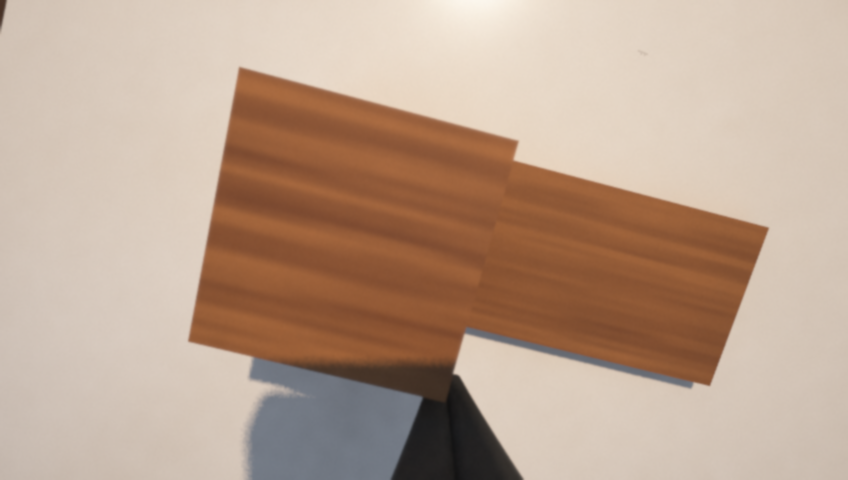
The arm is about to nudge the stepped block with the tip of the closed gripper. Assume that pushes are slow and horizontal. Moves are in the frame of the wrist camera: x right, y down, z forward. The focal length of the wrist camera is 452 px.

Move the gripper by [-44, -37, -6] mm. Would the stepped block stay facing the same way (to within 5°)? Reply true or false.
false

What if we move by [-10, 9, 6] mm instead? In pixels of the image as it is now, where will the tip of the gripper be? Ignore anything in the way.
[411, 420]

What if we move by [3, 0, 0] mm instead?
[455, 395]

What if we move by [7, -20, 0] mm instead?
[467, 327]

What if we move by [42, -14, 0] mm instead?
[589, 347]

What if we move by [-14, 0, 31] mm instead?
[401, 365]
